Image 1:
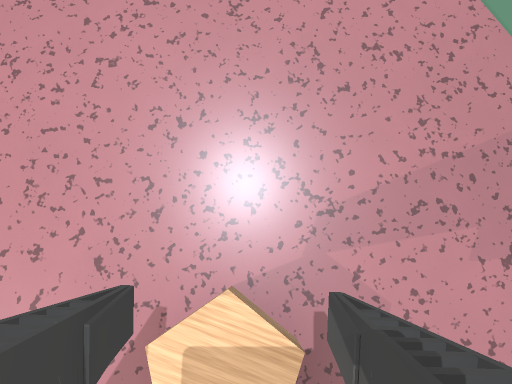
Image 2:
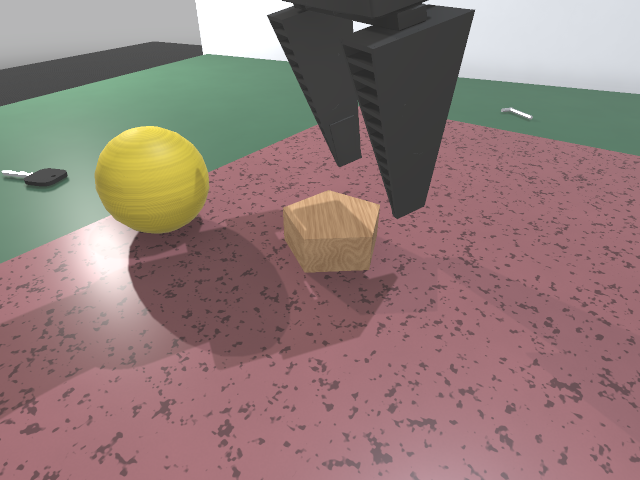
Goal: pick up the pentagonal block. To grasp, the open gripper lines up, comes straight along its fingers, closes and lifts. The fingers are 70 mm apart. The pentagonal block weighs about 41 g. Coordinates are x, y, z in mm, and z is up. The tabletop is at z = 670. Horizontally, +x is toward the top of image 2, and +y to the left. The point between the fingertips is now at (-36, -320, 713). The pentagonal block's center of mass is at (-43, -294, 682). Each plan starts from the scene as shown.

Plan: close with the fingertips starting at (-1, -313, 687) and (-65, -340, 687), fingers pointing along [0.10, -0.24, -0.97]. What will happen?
It slips out as the fingers close.

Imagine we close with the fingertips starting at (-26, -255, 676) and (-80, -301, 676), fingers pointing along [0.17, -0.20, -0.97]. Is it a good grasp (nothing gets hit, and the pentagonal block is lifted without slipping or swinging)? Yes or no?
Yes

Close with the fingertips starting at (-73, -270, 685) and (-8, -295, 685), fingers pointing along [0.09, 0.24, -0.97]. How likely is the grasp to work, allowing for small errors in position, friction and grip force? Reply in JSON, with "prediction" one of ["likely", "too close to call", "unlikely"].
{"prediction": "likely"}

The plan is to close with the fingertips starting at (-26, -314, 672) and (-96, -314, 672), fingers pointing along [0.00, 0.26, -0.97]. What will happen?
A finger hits the pentagonal block on the way in.

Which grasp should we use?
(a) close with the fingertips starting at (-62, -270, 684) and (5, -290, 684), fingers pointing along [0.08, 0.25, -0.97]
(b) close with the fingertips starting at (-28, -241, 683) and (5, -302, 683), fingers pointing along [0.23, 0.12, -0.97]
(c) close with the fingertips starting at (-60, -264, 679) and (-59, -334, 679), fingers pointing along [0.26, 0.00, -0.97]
(c)

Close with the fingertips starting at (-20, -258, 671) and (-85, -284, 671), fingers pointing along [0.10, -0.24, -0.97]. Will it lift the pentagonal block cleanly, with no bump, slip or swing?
No.
